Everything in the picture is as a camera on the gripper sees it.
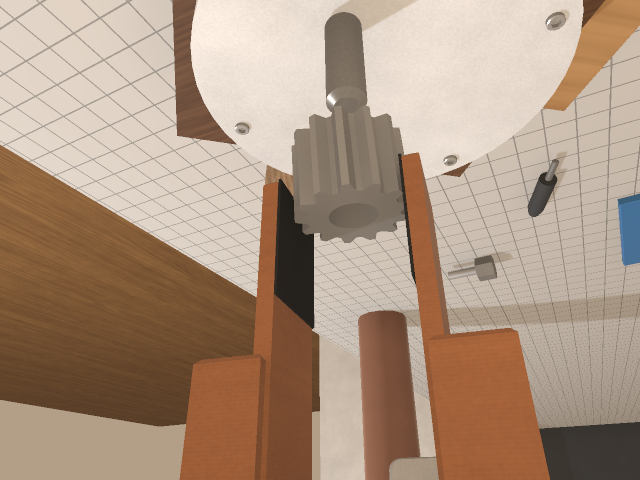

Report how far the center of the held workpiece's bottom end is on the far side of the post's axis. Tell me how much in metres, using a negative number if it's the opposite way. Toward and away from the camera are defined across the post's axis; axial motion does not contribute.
-0.003

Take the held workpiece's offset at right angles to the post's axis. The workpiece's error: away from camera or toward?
Toward the camera.
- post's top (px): (346, 107)
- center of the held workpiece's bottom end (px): (345, 143)
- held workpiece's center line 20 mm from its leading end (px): (353, 213)
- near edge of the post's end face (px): (346, 97)
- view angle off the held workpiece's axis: 52°
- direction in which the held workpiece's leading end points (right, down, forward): [-0.06, -0.89, 0.45]
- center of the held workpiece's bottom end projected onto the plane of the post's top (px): (343, 98)
